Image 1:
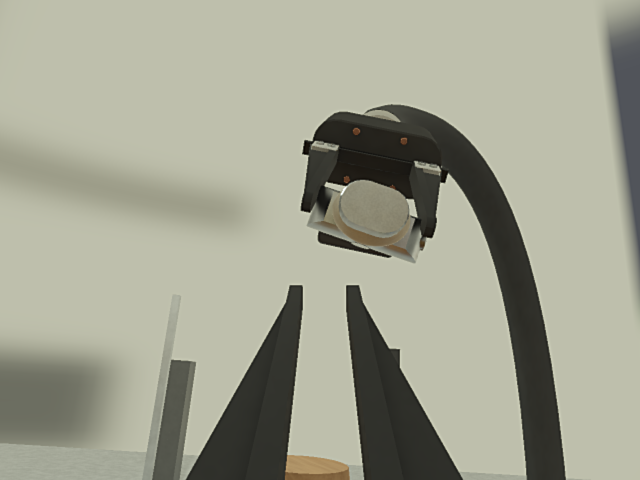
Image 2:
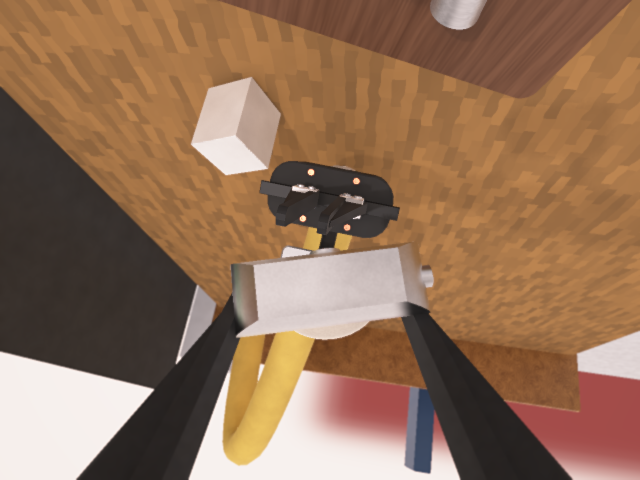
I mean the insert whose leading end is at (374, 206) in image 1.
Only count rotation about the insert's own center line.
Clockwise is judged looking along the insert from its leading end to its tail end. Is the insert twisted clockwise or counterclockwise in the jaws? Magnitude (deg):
Clockwise, 7°
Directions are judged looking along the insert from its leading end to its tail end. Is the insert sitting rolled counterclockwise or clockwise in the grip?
Clockwise
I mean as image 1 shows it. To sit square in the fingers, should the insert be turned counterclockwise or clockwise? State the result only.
Counterclockwise
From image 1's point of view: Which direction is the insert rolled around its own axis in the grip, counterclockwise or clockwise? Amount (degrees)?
Clockwise, 7°
